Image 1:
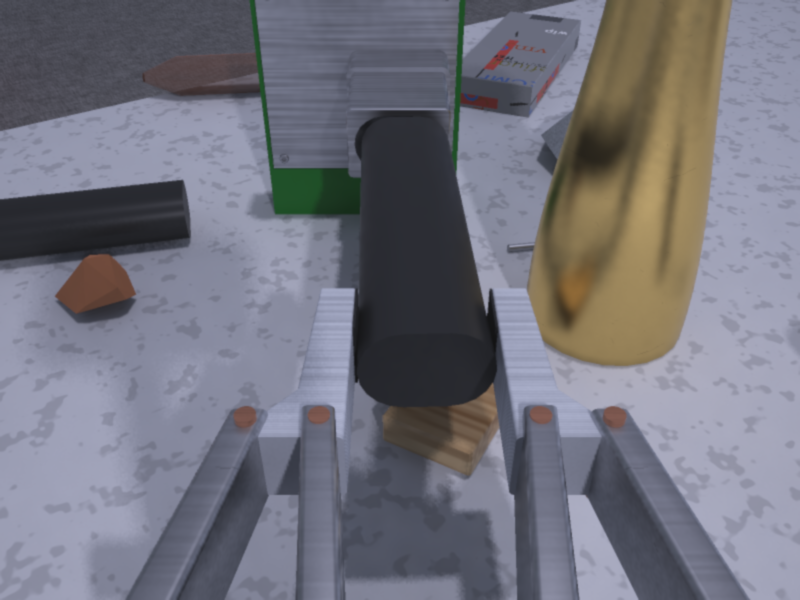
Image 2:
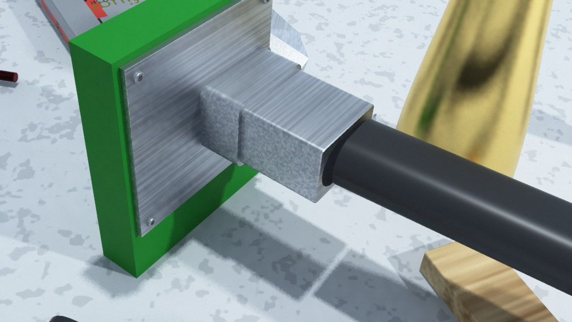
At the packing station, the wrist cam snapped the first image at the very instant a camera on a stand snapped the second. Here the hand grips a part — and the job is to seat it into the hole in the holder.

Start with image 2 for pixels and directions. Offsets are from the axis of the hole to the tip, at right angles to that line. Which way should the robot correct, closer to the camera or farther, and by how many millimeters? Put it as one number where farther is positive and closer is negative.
-1 mm
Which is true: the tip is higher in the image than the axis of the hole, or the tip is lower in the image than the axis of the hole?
Higher
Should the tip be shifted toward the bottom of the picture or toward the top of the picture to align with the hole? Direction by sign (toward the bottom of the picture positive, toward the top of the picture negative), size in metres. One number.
+0.002
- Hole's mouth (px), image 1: (398,144)
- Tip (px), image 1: (405,145)
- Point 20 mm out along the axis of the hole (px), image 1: (398,168)
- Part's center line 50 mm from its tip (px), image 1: (411,207)
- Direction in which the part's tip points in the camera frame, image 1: [-0.03, -0.58, 0.82]
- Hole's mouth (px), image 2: (345,153)
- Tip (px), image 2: (353,151)
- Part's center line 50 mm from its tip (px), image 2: (468,202)
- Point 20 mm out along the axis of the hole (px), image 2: (387,175)
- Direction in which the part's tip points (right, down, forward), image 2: [-0.83, -0.39, 0.40]
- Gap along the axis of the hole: 0.002 m
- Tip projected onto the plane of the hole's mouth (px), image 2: (348,149)
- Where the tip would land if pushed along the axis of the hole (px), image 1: (405,142)
